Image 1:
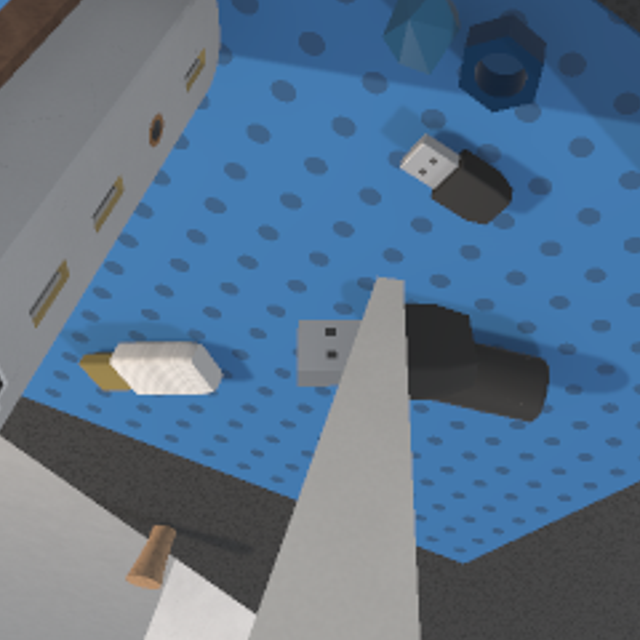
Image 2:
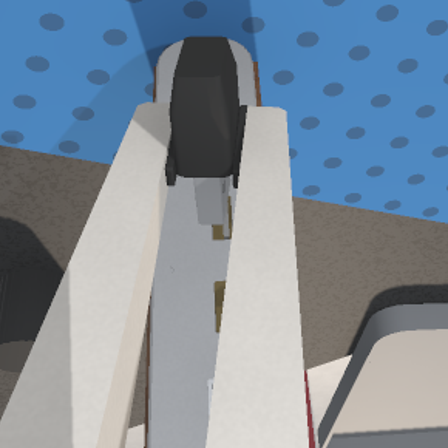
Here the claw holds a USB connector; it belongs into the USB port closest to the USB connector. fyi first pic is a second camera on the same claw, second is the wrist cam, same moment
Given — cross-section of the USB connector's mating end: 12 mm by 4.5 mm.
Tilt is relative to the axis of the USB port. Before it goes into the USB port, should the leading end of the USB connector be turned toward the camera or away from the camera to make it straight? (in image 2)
away
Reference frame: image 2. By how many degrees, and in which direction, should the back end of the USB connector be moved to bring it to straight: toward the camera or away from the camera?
15°, toward the camera
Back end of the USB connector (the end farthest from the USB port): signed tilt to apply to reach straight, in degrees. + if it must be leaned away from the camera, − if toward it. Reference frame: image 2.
-15°
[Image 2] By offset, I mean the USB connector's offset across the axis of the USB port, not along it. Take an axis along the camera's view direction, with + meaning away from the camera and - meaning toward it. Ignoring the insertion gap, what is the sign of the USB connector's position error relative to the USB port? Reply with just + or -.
-
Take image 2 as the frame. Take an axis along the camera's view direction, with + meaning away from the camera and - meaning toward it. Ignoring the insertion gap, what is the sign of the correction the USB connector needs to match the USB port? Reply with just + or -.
+
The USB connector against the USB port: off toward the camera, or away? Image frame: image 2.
toward the camera
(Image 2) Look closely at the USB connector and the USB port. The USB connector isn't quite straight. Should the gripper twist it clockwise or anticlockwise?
anticlockwise
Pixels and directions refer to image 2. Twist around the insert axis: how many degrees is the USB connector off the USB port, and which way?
8°, clockwise
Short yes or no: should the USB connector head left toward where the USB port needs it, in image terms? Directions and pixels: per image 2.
No
